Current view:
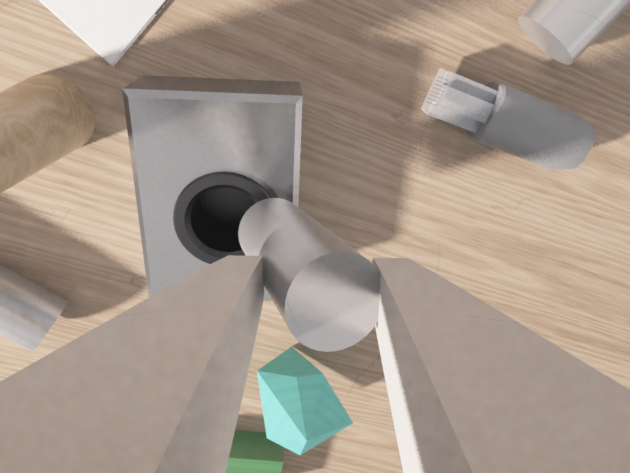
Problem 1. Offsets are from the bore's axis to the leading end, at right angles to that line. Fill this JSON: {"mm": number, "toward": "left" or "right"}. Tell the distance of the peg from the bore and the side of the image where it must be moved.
{"mm": 12.1, "toward": "left"}

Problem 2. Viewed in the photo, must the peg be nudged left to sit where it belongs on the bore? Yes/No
Yes

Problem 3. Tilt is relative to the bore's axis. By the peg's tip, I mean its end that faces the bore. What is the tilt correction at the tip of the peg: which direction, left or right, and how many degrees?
Right, 12°

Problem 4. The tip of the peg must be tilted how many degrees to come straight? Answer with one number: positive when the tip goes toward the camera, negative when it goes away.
+13°

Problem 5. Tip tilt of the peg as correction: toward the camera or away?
As correction, the tip should be tilted 13° toward the camera.
